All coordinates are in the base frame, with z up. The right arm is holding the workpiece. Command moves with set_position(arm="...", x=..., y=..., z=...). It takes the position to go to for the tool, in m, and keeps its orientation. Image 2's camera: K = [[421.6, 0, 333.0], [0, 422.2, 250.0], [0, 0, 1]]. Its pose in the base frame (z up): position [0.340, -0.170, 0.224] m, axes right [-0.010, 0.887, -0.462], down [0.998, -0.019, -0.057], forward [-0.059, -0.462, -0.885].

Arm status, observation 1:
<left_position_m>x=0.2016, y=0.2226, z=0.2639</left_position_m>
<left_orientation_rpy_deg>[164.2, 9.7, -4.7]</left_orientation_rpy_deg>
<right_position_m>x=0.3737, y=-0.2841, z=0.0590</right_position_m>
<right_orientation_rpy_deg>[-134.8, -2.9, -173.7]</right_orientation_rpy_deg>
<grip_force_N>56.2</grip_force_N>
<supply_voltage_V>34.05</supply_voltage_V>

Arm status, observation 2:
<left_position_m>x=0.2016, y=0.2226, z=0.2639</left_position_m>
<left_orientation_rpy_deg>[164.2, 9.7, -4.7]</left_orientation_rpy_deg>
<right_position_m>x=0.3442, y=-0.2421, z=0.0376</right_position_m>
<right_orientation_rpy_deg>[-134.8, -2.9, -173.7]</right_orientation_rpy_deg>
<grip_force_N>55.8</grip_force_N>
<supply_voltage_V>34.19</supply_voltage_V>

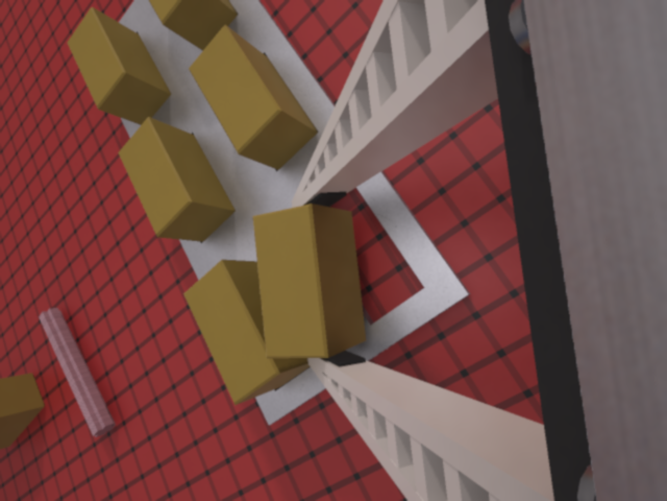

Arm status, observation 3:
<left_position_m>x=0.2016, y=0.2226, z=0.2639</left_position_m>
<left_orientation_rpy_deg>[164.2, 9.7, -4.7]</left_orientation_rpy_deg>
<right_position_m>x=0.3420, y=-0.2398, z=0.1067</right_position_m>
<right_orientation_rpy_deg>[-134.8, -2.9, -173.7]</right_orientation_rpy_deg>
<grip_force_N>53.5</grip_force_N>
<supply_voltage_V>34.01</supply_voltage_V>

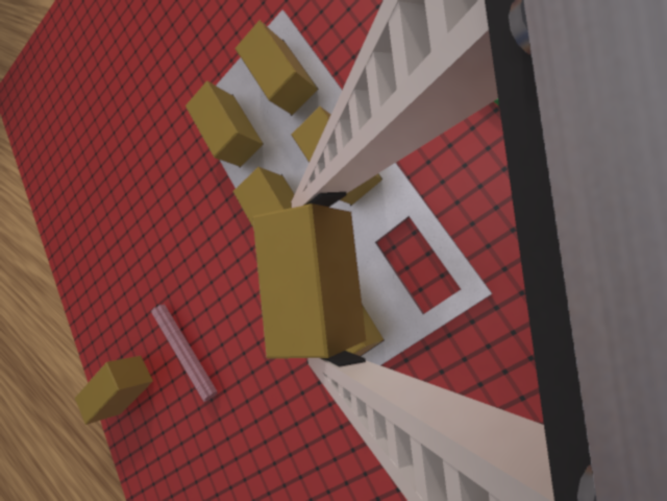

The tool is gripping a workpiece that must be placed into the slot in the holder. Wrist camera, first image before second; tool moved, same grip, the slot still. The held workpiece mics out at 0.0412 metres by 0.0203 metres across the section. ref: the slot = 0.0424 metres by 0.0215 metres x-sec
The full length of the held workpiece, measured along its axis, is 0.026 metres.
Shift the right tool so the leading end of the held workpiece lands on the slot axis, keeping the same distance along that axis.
set_position(arm="right", x=0.3355, y=-0.2326, z=0.1067)

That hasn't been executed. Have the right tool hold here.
set_position(arm="right", x=0.3420, y=-0.2398, z=0.1067)

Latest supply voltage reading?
34.01 V
